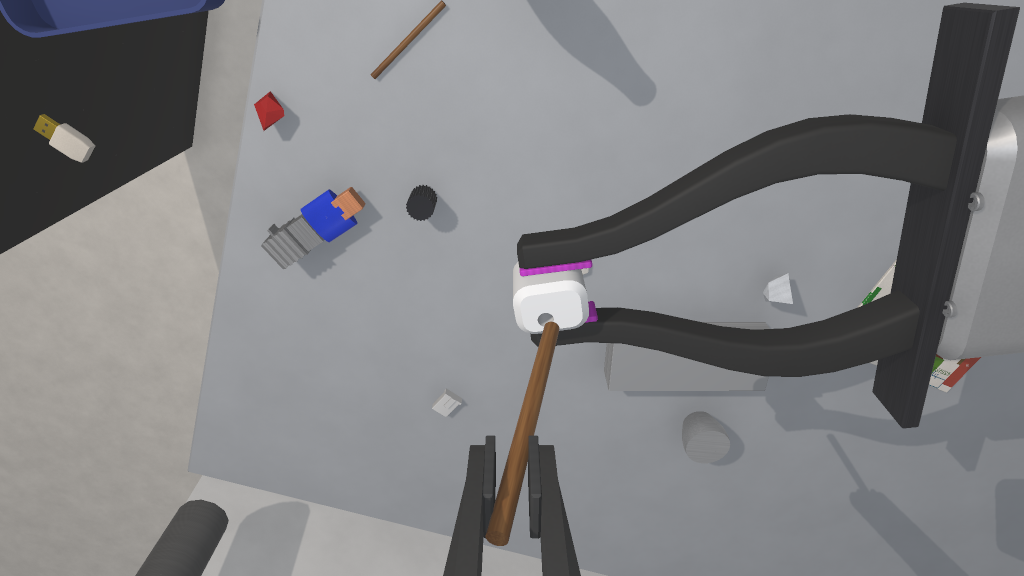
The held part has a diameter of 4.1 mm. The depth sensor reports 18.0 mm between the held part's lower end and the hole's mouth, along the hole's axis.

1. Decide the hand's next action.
Tilt the held part's rear end 12° right, pivoting on its tip. Move the held part 1.5 mm left and 8.6 mm to the far side. Then push it straight in.
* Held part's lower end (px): (551, 328)
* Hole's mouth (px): (545, 319)
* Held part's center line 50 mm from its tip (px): (513, 475)
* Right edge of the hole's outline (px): (553, 319)
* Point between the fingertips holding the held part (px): (512, 455)
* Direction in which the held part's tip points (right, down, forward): [0.21, -0.51, 0.83]
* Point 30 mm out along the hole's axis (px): (551, 382)
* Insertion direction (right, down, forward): [0.00, -0.48, 0.88]
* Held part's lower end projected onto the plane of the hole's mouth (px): (548, 294)
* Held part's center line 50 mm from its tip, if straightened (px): (567, 470)
